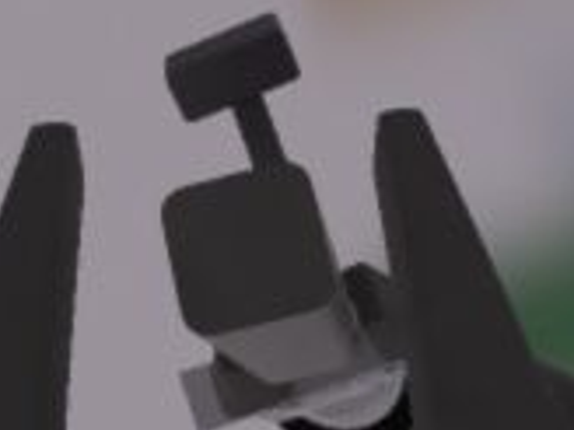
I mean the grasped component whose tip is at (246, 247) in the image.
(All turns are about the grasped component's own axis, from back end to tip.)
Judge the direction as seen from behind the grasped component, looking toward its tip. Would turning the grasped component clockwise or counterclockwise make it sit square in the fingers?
clockwise

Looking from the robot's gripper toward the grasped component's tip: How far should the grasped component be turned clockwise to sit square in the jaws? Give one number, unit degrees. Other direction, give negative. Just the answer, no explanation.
+6

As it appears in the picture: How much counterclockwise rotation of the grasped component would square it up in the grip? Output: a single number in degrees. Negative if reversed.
+6
